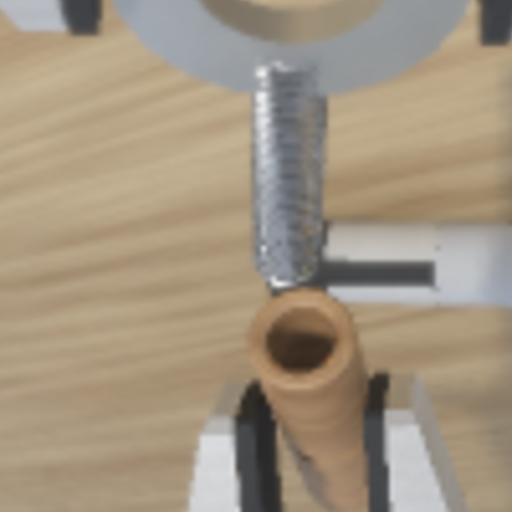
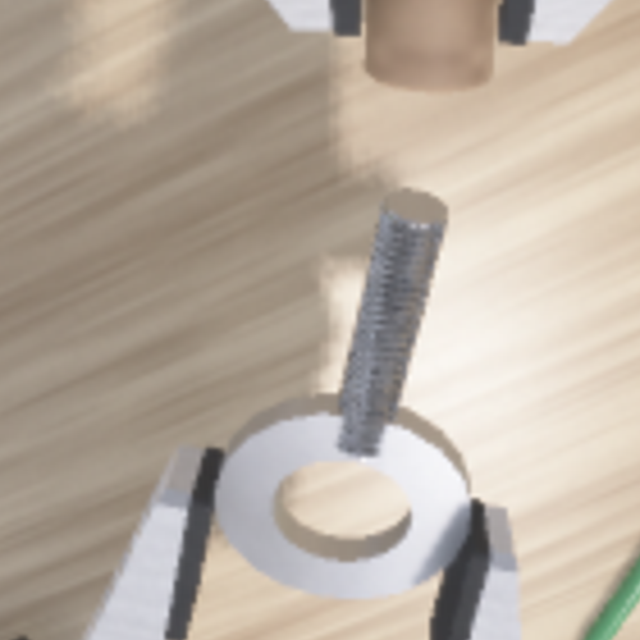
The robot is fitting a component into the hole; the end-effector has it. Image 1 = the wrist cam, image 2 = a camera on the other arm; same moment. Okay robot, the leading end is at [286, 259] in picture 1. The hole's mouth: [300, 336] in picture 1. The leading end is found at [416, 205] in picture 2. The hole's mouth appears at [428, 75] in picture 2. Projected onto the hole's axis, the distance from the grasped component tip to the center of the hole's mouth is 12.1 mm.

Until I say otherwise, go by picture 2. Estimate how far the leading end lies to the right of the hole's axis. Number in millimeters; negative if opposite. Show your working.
Leading end at [416, 205], hole at [428, 75]
Gap along the axis ≈ 12.1 mm
Pushed straight in, it lands at [423, 69]
Its miss has a component of 4.9 px left
Scale that way ≈ 12.21 px/mm
Offset = 4.9 / 12.21 = 0.4 mm
Final answer: -0.4
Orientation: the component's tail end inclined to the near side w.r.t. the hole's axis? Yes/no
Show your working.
Leading end at [416, 205]
30 mm back along its center line: [353, 460]
If it were straight, that would be at [398, 498]
The difference has a component of 28.4 px to the far side
At about 5.61 px/mm, that's 28.4 / 5.61 = 5.1 mm
Its tail end leans asin(5.1 / 30) = 10° that way, so its leading end points to the near side
Final answer: No
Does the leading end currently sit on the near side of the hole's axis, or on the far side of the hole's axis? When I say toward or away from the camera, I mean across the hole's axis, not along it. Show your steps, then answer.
Picture 2: leading end at [416, 205], hole at [428, 75]
Picture 1: leading end at [286, 259], hole at [300, 336]
Let g be the gap along the axis, d the offset away from picture 2's camera, and s the offset to the right in picture 2
s ≈ -0.4 mm
In picture 2 it looks 11.1 mm out along the axis: 0.96 g - 0.27 d = 11.1
In picture 1 it looks 6.7 mm out along the axis: 0.42 g + 0.86 d + 0.27 s = 6.7
Solving: g = 12.1 mm, d = 2.0 mm
Final answer: Far side
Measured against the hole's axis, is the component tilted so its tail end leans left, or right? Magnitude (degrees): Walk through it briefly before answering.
Leading end at [416, 205]
30 mm back along its center line: [353, 460]
If it were straight, that would be at [398, 498]
The difference has a component of 48.3 px left
At about 10.33 px/mm, that's 48.3 / 10.33 = 4.7 mm
Its tail end leans asin(4.7 / 30) = 9° that way, so its leading end points right
Final answer: Left, 9°
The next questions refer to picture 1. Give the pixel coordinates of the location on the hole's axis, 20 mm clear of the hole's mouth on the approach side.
[267, 238]
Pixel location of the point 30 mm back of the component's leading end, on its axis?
[290, 11]
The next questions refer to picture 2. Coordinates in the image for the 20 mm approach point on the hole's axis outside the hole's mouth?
[415, 298]
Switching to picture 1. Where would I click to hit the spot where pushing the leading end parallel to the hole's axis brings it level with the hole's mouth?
[305, 317]
